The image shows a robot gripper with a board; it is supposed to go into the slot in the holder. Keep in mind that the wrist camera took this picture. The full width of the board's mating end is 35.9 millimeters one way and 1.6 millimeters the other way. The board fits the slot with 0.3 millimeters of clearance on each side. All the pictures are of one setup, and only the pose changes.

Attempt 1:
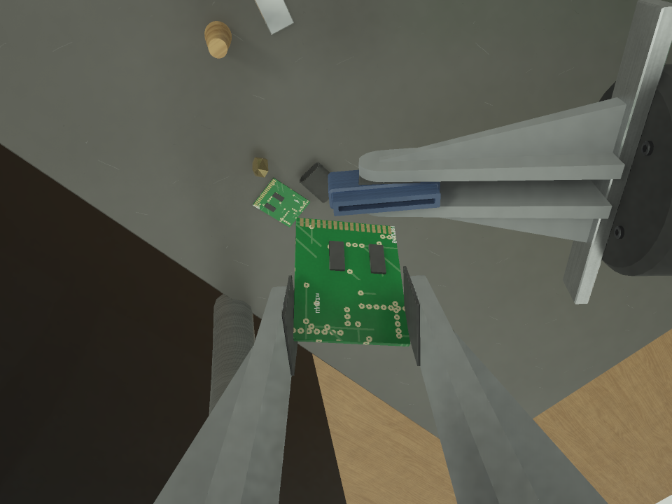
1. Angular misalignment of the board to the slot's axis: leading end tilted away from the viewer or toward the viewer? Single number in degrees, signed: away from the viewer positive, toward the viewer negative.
-19
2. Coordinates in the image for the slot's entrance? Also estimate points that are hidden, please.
(386,204)
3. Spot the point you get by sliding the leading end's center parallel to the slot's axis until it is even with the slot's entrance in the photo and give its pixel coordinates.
(344,209)

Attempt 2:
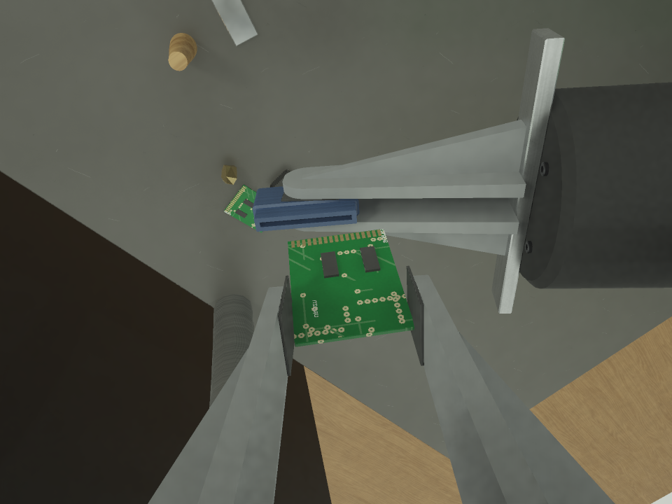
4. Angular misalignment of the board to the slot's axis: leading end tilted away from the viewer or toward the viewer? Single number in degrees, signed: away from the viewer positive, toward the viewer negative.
-7
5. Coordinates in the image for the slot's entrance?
(305,221)
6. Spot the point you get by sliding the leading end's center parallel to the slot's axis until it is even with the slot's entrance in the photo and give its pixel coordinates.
(335,218)

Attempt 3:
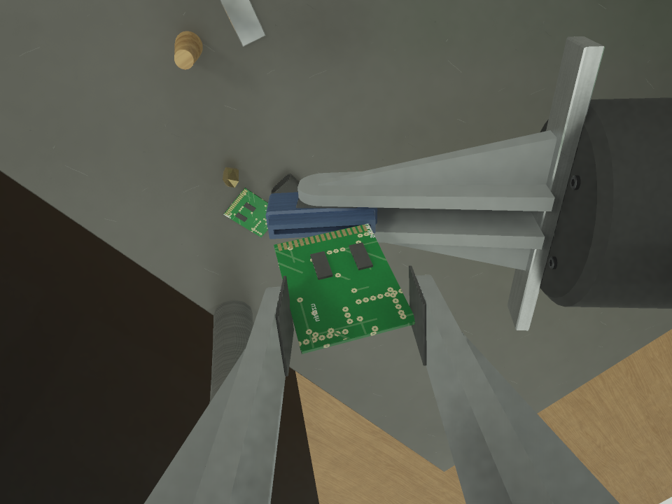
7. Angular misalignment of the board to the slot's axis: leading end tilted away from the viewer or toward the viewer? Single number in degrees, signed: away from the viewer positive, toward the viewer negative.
-10
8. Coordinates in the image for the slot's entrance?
(322,229)
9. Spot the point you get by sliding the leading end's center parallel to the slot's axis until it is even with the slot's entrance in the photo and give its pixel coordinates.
(321,229)

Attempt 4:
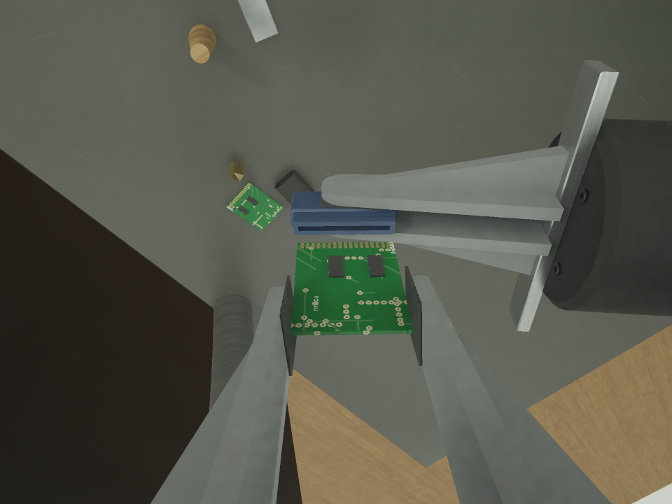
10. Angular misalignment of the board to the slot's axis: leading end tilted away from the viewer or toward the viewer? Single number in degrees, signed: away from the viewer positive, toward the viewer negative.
0
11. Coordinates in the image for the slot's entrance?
(344,228)
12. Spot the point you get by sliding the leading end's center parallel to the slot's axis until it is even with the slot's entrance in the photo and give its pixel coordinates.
(344,228)

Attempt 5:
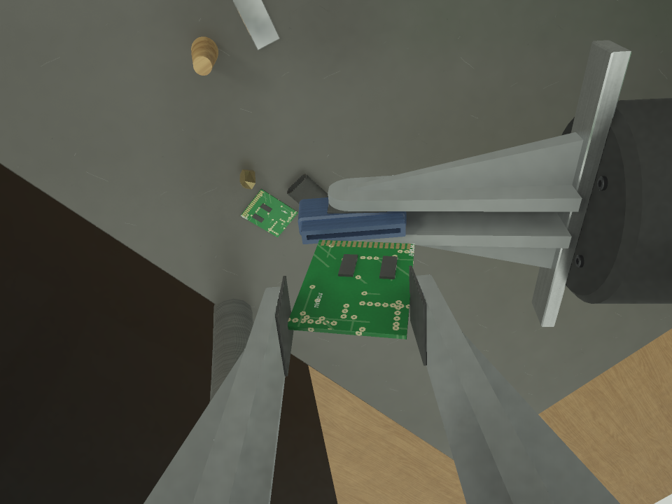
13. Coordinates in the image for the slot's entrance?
(353,234)
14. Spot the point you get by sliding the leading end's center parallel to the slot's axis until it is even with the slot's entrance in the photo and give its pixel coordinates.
(364,233)

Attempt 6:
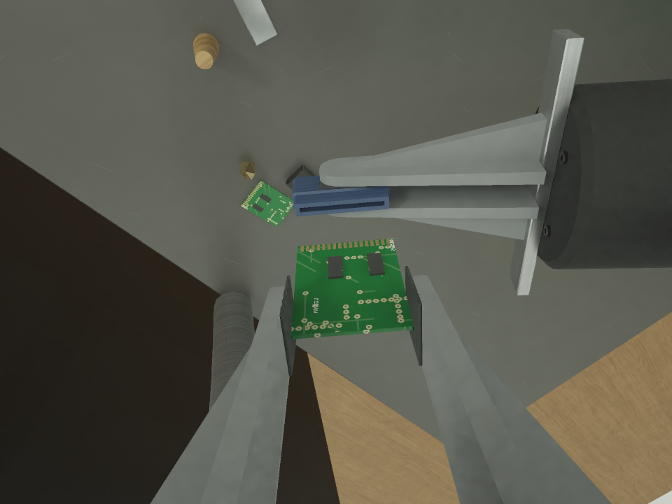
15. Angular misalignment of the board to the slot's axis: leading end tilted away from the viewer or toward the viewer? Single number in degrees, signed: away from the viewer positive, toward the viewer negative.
0
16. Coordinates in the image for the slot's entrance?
(342,206)
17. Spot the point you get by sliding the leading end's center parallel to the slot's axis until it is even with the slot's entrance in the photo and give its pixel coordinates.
(342,206)

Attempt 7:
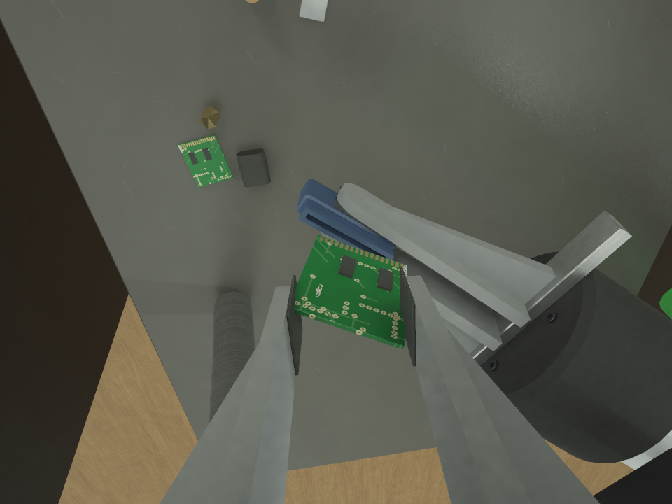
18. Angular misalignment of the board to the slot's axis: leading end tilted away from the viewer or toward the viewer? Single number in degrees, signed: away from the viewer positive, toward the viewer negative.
4
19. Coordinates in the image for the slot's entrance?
(347,238)
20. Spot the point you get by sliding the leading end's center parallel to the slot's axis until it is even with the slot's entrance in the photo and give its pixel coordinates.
(361,245)

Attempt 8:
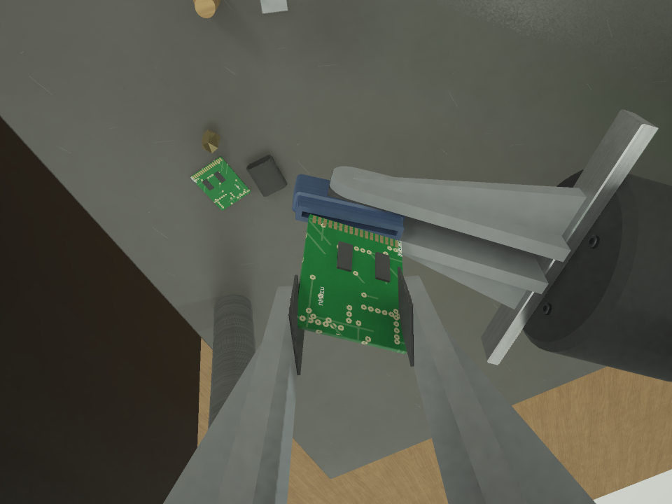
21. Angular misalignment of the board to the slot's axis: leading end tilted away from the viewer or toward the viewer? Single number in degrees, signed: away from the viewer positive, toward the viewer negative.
-12
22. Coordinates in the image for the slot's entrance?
(350,223)
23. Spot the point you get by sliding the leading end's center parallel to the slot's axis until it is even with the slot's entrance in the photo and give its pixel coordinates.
(355,226)
